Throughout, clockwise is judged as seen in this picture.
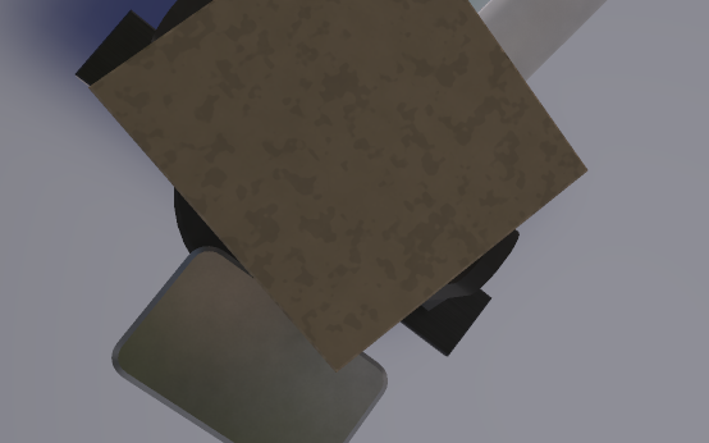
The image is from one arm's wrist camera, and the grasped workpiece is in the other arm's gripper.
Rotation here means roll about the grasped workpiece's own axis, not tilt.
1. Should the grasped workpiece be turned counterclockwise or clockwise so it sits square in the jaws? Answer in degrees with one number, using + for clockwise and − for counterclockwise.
-13.4

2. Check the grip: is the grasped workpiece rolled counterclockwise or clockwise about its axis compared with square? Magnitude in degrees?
clockwise, 13.4°
